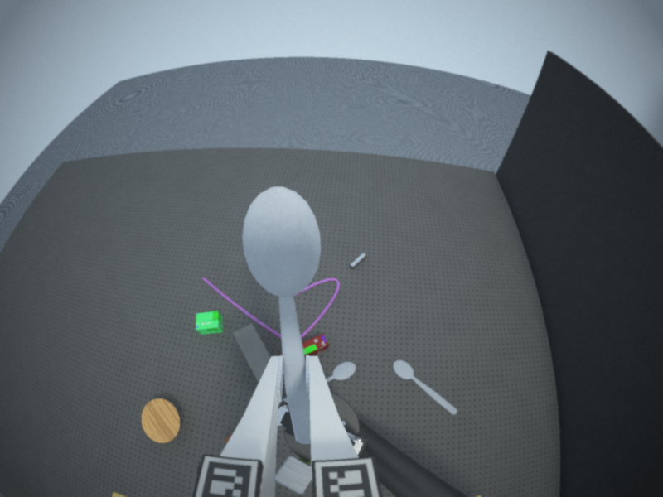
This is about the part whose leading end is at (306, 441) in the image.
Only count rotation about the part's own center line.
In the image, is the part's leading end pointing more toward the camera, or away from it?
away

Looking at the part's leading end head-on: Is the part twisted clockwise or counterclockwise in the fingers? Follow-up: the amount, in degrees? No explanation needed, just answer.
0°

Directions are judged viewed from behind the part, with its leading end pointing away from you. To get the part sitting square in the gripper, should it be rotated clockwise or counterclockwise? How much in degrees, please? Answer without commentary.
0°
